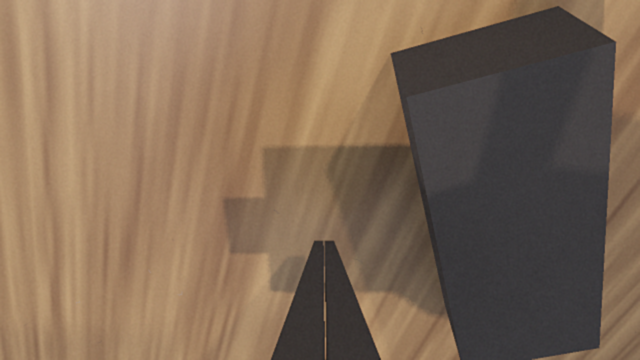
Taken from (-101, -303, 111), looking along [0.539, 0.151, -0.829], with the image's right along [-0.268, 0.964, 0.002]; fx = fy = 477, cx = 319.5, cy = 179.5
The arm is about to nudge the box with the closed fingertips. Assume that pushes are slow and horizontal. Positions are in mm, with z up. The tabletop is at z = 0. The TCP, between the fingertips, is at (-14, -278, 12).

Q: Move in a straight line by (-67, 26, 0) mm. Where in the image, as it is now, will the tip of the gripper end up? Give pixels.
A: (528, 48)

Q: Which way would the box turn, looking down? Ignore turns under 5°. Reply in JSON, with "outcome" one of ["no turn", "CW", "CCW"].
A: {"outcome": "CW"}

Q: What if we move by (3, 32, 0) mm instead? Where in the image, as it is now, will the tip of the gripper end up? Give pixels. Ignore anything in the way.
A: (426, 281)
